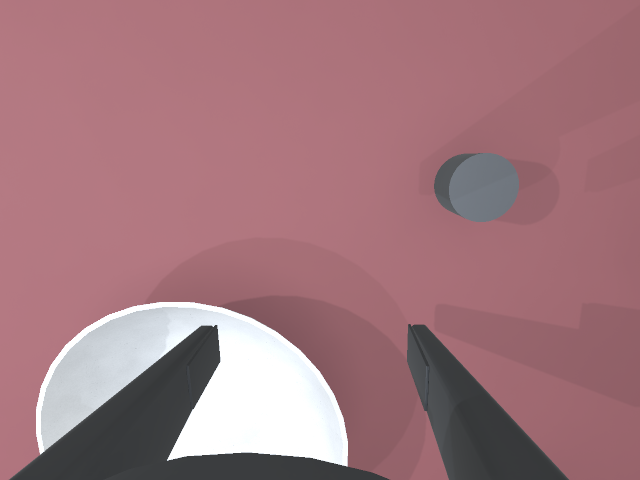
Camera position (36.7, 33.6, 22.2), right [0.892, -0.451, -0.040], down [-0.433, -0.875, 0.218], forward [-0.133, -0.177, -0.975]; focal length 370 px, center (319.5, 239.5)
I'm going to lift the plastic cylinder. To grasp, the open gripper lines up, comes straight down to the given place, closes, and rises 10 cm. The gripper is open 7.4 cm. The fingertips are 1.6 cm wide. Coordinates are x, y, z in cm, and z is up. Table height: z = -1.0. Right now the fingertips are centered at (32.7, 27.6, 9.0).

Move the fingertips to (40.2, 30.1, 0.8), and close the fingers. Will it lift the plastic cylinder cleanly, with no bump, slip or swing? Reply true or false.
false
